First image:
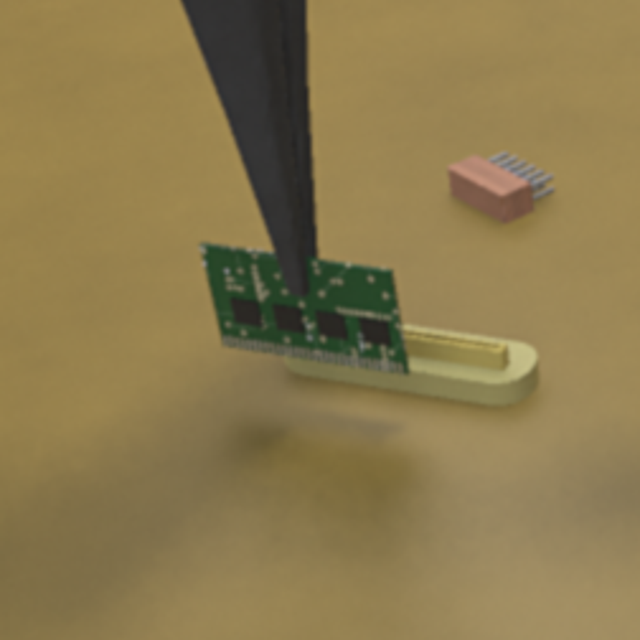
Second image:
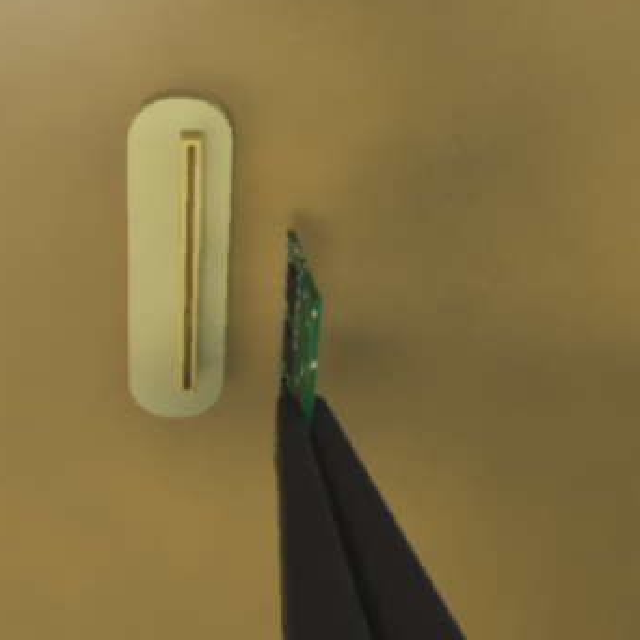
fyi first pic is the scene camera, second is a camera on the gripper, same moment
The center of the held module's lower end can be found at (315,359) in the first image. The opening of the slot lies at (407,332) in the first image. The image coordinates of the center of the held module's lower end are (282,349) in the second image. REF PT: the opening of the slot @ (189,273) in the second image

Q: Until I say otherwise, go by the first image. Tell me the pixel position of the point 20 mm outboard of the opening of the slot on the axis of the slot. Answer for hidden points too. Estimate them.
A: (398,275)

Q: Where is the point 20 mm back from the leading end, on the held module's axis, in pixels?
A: (303,301)

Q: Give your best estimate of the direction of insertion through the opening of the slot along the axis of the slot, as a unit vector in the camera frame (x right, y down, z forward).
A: [0.02, 0.79, 0.61]

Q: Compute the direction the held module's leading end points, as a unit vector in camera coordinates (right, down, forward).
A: [0.02, 0.79, 0.61]

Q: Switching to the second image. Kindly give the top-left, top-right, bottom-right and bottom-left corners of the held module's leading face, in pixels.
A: (286,233), (293,233), (279,454), (273,454)

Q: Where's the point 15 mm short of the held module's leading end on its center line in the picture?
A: (292,384)

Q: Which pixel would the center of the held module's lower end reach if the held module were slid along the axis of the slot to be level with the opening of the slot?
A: (282,347)

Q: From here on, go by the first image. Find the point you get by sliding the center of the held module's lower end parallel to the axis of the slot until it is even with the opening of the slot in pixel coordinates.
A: (316,362)

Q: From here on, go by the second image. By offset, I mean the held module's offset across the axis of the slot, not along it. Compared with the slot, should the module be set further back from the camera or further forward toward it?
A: Further forward

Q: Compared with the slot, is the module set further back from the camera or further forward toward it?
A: Further back

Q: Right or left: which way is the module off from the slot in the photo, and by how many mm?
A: Right, 18.1 mm

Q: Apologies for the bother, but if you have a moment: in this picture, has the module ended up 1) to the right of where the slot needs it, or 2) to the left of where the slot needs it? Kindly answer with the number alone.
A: 1
